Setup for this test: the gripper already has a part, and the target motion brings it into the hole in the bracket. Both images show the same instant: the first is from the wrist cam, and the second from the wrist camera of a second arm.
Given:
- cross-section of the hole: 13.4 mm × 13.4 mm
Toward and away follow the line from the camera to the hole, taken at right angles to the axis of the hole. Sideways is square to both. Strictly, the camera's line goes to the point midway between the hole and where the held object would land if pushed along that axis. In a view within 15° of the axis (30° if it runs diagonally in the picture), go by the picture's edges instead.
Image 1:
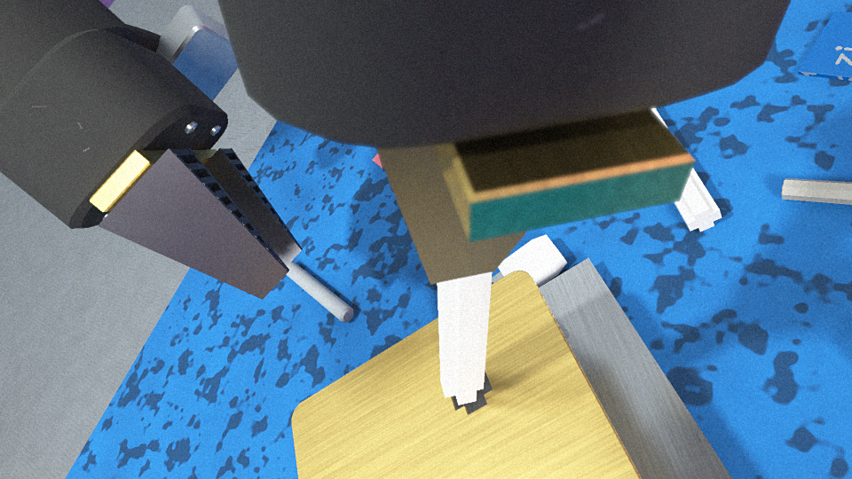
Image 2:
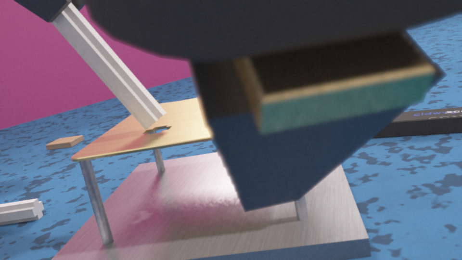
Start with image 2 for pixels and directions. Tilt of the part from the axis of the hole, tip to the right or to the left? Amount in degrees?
27.3° right
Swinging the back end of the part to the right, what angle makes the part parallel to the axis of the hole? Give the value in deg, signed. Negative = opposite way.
+27.3
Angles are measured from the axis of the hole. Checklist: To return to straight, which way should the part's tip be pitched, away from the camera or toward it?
The tip should be pitched 11.7° away from the camera.
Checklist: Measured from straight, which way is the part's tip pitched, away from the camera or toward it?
The tip is pitched 11.7° toward the camera.
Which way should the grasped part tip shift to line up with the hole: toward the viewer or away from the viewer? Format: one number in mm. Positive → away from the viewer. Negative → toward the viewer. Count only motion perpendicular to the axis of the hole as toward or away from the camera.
+1
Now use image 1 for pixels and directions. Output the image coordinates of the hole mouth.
[470, 390]
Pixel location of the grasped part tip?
[462, 385]
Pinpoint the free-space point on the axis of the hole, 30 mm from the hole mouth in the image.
[418, 355]
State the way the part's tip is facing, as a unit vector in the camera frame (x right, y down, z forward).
[0.03, 0.68, 0.73]
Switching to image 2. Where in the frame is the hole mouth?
[157, 129]
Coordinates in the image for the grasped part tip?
[156, 121]
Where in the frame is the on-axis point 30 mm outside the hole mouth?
[142, 68]
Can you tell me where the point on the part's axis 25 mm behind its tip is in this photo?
[121, 81]
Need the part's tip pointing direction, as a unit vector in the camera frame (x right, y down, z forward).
[0.64, 0.76, 0.11]
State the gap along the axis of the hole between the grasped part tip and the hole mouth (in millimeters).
4
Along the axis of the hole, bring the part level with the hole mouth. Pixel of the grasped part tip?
[158, 129]
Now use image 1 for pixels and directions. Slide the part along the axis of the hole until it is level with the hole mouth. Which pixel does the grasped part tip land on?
[468, 389]
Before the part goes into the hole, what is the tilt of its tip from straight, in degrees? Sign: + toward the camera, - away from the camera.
-17.8°
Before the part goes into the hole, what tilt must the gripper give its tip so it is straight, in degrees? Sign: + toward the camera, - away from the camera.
+17.8°
